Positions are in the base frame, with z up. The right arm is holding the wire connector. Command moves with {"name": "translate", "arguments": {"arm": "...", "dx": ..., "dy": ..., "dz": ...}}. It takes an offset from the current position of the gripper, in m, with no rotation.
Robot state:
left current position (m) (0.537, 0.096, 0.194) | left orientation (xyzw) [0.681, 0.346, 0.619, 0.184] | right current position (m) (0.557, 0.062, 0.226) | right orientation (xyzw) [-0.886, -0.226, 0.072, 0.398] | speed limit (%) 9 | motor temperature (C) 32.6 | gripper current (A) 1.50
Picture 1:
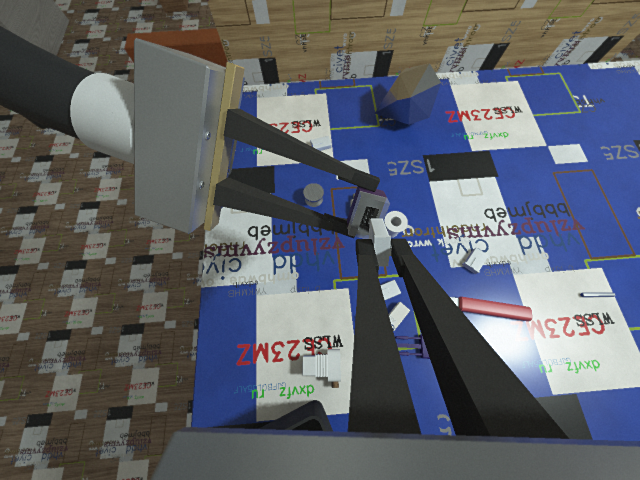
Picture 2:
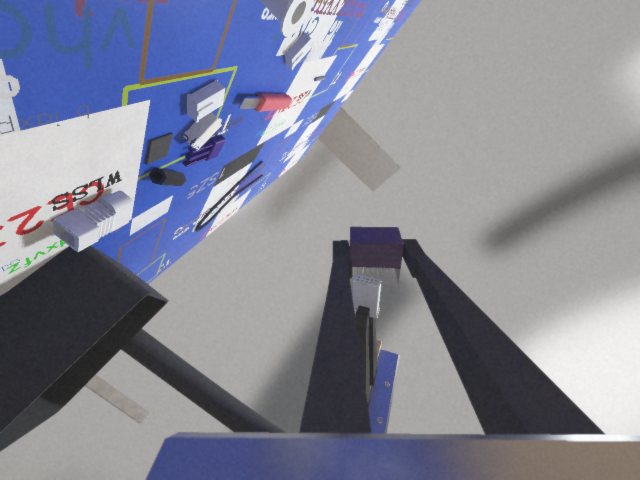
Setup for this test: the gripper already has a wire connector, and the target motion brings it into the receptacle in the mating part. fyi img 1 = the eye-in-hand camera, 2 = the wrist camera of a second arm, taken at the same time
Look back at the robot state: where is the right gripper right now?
(0.557, 0.062, 0.226)

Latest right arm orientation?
[-0.886, -0.226, 0.072, 0.398]
